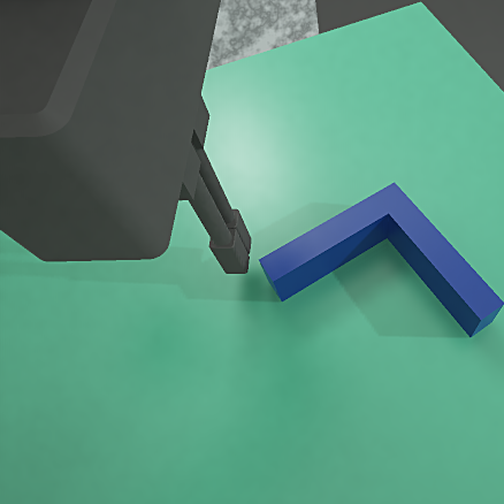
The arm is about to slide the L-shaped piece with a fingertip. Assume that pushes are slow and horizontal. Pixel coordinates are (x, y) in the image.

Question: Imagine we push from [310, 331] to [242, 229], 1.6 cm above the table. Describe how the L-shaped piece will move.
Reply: It slides, and turns clockwise by about 35° (seen from above).
